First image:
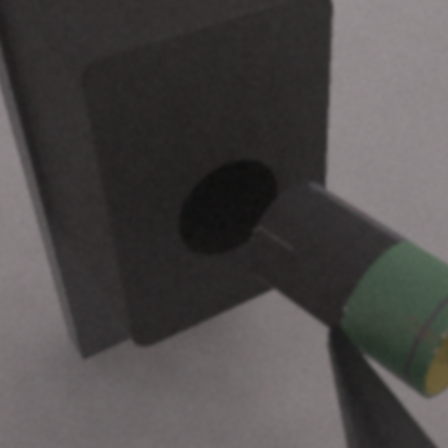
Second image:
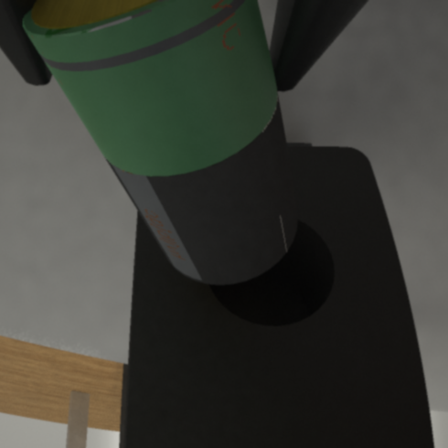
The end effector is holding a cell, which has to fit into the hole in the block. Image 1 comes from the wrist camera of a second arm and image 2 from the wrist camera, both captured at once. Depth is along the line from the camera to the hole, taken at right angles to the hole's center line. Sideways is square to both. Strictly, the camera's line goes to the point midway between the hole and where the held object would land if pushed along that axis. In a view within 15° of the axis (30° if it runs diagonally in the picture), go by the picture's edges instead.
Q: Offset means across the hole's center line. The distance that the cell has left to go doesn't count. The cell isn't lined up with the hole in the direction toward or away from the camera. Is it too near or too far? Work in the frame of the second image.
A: Too far

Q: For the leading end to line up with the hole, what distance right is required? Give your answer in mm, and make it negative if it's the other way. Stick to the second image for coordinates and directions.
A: 9.3

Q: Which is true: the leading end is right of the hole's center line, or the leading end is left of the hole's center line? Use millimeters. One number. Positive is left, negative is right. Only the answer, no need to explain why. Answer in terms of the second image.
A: 9.3

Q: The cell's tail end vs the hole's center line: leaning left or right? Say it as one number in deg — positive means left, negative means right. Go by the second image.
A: 13

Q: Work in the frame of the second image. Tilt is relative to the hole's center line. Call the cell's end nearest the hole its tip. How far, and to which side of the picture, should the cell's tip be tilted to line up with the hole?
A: 13° to the left
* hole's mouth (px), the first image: [229, 208]
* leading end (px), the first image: [287, 230]
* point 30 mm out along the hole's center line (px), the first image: [299, 285]
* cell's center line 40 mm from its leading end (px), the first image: [422, 321]
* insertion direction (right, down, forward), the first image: [-0.54, -0.59, 0.60]
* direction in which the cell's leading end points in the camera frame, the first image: [-0.72, -0.50, 0.49]
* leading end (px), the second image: [227, 223]
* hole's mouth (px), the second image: [270, 265]
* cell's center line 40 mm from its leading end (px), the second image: [156, 39]
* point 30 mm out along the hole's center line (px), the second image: [290, 163]
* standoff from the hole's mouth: 11.4 mm
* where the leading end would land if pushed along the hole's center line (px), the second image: [226, 255]
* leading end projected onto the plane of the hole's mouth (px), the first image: [262, 203]

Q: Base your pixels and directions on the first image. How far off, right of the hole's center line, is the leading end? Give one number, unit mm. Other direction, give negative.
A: 6.5

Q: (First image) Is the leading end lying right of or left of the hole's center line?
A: right
